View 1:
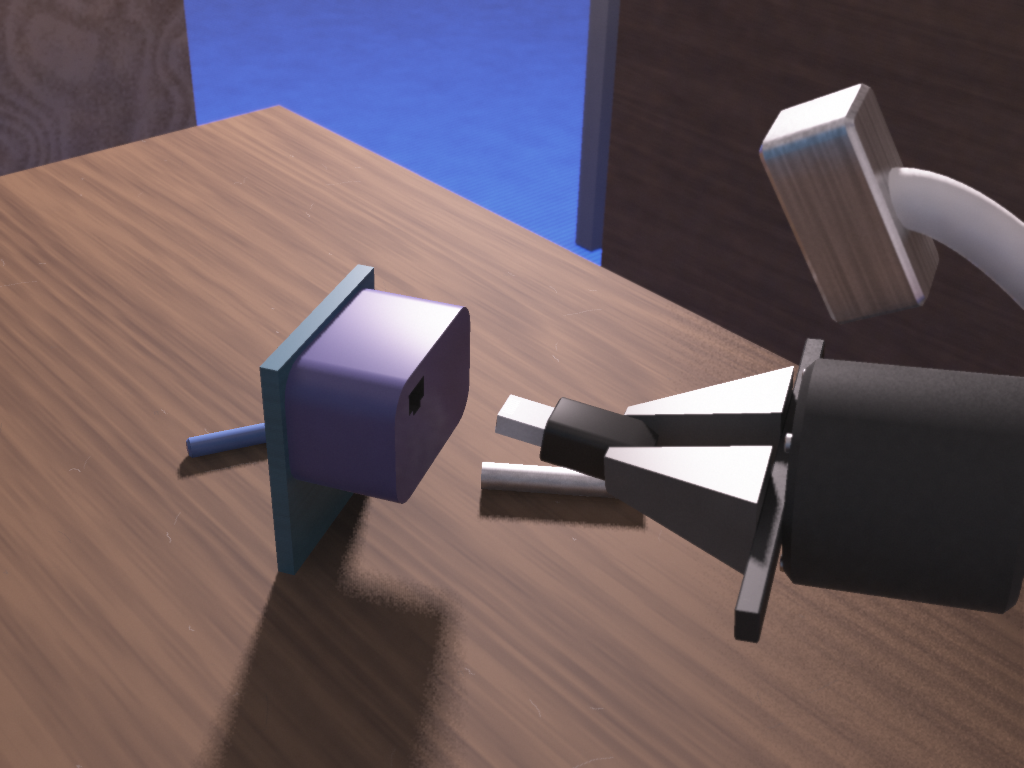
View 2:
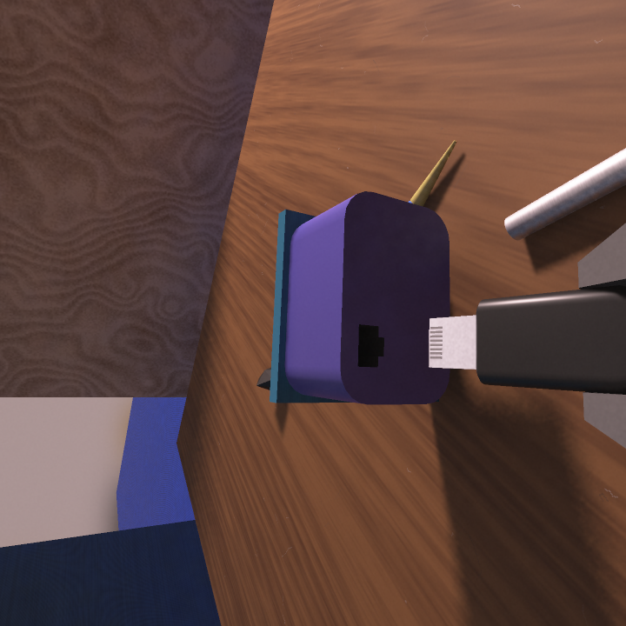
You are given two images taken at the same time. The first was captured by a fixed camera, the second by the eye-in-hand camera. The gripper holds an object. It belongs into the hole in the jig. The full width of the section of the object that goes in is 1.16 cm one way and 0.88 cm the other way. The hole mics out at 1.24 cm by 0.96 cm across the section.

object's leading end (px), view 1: (502, 413)
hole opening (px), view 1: (416, 395)
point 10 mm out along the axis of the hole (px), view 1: (447, 401)
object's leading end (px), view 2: (437, 343)
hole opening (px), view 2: (368, 346)
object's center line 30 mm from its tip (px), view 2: (569, 341)
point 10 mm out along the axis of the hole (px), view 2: (390, 345)
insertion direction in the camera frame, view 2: [-0.50, 0.09, 0.86]
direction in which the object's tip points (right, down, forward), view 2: [-0.59, 0.07, 0.81]
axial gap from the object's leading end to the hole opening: 27 mm
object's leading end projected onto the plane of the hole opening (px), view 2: (368, 346)
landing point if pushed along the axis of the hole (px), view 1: (416, 395)
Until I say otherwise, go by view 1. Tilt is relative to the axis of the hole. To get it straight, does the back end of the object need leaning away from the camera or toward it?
Toward the camera
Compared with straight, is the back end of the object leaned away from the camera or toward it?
Away from the camera
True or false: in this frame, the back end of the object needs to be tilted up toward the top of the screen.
True
